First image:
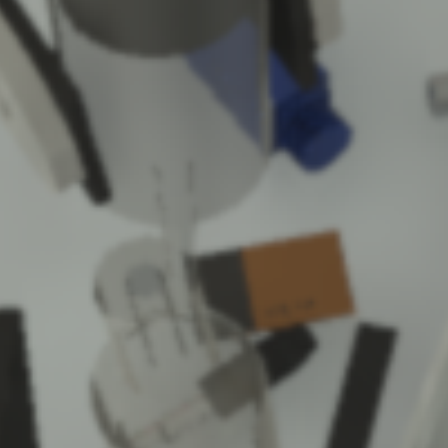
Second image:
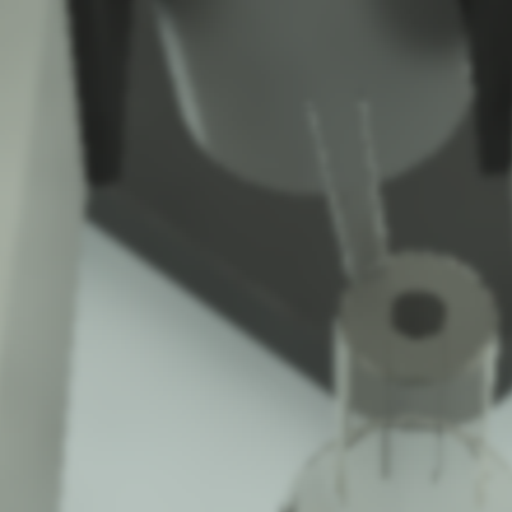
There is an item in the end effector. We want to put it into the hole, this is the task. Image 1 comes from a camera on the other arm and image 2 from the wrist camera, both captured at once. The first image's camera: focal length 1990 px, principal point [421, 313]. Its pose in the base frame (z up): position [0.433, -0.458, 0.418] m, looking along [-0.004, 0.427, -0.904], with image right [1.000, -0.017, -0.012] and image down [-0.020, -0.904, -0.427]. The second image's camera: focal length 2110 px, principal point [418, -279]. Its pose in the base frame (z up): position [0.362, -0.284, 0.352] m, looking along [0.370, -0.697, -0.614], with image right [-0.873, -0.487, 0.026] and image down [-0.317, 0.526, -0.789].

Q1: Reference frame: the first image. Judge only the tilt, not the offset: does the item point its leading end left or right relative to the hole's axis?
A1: left
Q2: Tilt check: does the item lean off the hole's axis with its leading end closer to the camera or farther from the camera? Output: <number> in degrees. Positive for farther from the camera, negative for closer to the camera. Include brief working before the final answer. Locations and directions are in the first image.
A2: Leading end at [183, 274]
30 mm back along its center line: [166, 93]
If it were straight, that would be at [143, 128]
The difference has a component of 29.1 px farther from the camera
At about 9.35 px/mm, that's 29.1 / 9.35 = 3.1 mm
Its rear end leans asin(3.1 / 30) = 6° that way, so its leading end points closer to the camera
Final answer: -6
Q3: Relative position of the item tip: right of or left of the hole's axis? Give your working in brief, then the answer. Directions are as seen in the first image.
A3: Leading end at [183, 274], hole at [144, 280]
Gap along the axis ≈ 2.0 mm
Pushed straight in, it lands at [185, 283]
Its miss has a component of 38.5 px right
Scale that way ≈ 9.54 px/mm
Offset = 38.5 / 9.54 = 4.0 mm
Final answer: right
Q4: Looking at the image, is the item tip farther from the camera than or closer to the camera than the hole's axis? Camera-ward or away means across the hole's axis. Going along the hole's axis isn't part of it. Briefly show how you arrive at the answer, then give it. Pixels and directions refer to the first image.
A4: The first image: leading end at [183, 274], hole at [144, 280]
The second image: leading end at [367, 265], hole at [418, 314]
Let g be the gap along the axis, d the offset away from the first image's camera, and s the offset to the right in the first image
s ≈ 4.0 mm
In the first image it looks -0.6 mm out along the axis: 0.46 g + 0.89 d - 0.02 s = -0.6
In the second image it looks 3.1 mm out along the axis: 0.59 g - 0.79 d + 0.15 s = 3.1
Solving: g = 2.0 mm, d = -1.6 mm
Final answer: closer
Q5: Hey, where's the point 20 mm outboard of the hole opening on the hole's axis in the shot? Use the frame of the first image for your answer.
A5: [115, 188]
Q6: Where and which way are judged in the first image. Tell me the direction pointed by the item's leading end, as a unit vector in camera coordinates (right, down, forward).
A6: [-0.05, 0.54, 0.84]
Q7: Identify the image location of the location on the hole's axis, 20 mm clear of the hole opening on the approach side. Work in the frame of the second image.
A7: [426, 120]
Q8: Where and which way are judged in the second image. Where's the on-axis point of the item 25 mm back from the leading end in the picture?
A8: [323, 38]
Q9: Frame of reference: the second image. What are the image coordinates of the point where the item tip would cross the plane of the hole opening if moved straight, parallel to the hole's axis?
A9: [367, 283]
